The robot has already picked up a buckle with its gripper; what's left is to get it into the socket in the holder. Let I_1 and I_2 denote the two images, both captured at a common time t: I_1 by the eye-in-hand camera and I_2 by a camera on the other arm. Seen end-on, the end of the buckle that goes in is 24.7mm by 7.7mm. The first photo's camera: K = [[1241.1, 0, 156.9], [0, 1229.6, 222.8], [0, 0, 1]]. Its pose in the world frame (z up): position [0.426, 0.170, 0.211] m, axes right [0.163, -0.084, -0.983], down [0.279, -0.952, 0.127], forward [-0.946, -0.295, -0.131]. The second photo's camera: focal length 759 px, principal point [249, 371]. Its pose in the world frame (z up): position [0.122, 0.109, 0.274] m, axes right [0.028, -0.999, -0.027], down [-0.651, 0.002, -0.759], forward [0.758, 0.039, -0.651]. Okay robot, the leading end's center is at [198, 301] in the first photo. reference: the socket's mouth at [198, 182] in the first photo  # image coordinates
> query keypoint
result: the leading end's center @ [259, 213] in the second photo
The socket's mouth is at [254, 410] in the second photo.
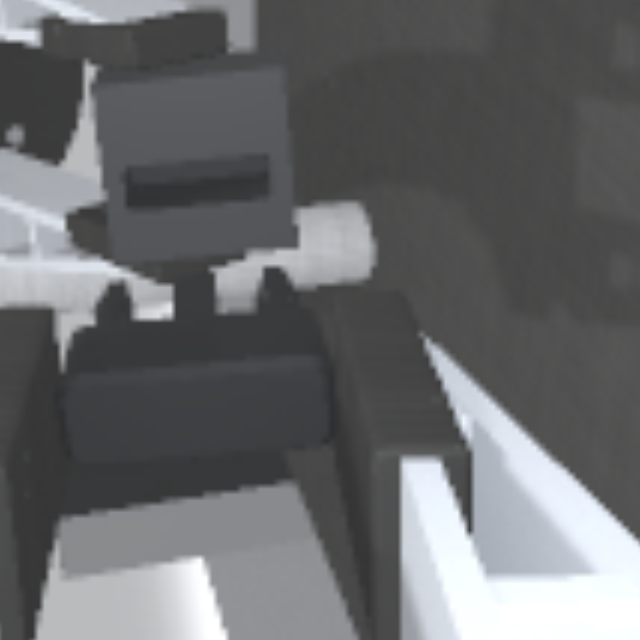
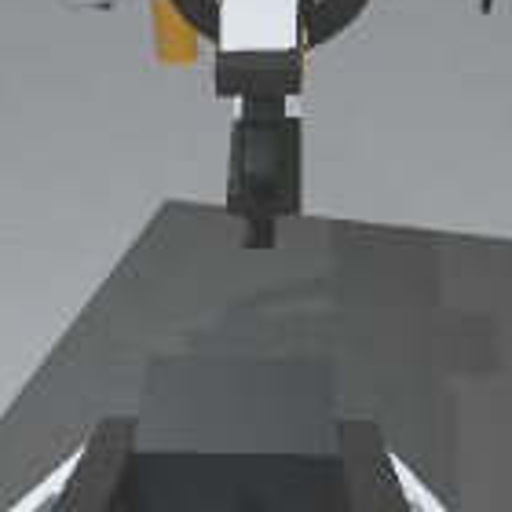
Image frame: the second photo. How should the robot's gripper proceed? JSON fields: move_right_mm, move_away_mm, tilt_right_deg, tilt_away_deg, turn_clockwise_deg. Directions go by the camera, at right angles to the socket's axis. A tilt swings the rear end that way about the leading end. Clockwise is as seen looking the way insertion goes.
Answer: {"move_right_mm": -0.1, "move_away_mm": 0.0, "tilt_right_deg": 0, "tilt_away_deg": 0, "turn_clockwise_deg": 0}

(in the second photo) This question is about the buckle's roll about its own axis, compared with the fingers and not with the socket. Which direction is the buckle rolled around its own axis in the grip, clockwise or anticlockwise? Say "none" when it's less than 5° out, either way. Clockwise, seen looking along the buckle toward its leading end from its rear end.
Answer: none

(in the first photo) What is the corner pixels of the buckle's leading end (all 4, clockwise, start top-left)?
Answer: [107, 281], [283, 265], [288, 321], [114, 336]

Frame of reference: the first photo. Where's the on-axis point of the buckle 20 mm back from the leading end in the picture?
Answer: [197, 366]

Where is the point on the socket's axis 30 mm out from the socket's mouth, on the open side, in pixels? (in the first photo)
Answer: [197, 237]

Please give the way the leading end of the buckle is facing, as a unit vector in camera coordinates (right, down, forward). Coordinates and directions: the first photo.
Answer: [0.04, -0.31, 0.95]

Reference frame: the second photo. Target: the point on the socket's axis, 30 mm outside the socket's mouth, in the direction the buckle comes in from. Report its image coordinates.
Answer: [257, 294]

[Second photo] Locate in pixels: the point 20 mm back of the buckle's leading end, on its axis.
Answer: [261, 160]

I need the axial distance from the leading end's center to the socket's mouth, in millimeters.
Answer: 56

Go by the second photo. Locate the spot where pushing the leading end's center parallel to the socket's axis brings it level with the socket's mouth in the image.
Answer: [255, 410]

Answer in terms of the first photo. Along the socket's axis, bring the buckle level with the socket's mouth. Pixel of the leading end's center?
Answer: [198, 183]
